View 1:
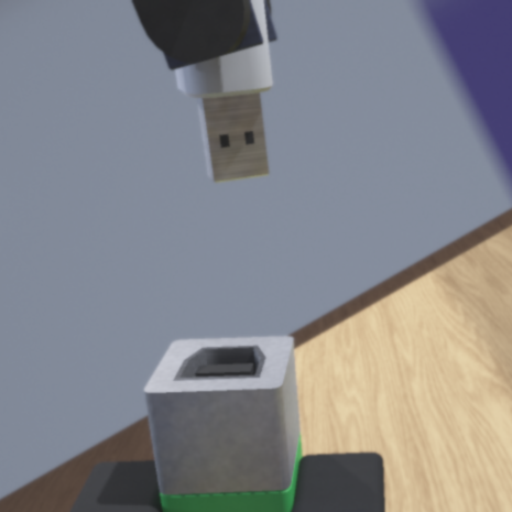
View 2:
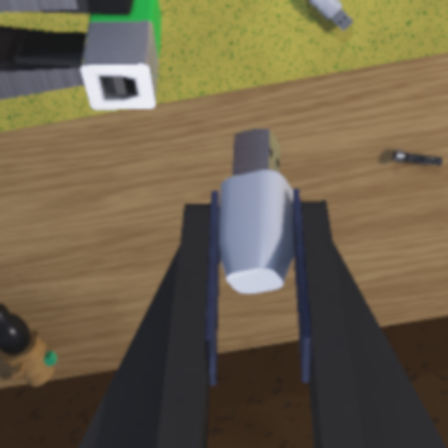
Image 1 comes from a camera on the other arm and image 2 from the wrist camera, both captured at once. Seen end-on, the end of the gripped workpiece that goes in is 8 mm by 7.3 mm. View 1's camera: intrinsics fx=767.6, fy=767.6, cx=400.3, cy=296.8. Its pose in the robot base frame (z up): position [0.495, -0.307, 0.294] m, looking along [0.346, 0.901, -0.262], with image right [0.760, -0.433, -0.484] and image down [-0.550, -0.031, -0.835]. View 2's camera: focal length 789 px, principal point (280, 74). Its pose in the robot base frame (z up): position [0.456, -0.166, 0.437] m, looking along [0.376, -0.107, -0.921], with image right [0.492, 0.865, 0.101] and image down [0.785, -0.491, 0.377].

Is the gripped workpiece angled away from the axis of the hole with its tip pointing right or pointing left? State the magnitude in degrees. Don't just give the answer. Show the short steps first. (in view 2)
Tip at (258, 139)
30 mm back along its center line: (255, 271)
If it were straight, that would be at (261, 273)
The difference has a component of 6.4 px left
At about 5.47 px/mm, that's 6.4 / 5.47 = 1.2 mm
Its back end leans asin(1.2 / 30) = 2° that way, so its tip points right
Final answer: right, 2 degrees
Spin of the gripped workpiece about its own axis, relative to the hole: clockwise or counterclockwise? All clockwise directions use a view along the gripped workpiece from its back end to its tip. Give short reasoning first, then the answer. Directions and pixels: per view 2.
Across its tip, its midline runs from (242, 143) to (274, 135)
Matched to the hole, that would run from (240, 139) to (275, 139)
So it's rolled about 22° counterclockwise
Final answer: counterclockwise
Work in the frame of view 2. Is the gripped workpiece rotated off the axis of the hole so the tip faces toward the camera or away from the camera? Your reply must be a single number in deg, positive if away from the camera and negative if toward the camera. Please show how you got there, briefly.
Tip at (258, 139)
30 mm back along its center line: (255, 271)
If it were straight, that would be at (261, 273)
The difference has a component of 1.6 px toward the camera
At about 2.54 px/mm, that's 1.6 / 2.54 = 0.6 mm
Its back end leans asin(0.6 / 30) = 1° that way, so its tip points away from the camera
Final answer: 1
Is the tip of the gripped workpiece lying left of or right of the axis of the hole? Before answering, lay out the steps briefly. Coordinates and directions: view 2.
Tip at (258, 139), hole at (119, 87)
Gap along the axis ≈ 16.2 mm
Pushed straight in, it lands at (256, 79)
Its miss has a component of 137.1 px right
Scale that way ≈ 4.57 px/mm
Offset = 137.1 / 4.57 = 30.0 mm
Final answer: right
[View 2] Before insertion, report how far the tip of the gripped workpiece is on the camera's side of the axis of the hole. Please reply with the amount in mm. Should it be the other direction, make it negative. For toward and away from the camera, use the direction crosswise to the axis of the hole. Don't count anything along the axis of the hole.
5.2
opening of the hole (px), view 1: (223, 362)
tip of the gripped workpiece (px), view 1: (236, 174)
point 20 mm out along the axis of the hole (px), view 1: (204, 194)
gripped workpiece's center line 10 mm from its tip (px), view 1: (227, 105)
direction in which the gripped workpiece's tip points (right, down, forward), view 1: [0.05, 0.92, 0.38]
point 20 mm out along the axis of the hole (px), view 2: (109, 163)
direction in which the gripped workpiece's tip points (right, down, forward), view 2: [0.00, -0.75, 0.66]
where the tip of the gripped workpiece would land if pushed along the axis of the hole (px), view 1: (246, 278)
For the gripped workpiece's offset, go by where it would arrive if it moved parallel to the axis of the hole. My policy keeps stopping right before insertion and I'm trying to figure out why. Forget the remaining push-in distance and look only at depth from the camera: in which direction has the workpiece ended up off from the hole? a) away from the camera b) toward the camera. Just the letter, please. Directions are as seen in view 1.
a
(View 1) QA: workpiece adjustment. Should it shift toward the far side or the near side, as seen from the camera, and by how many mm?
Near side, 30.2 mm
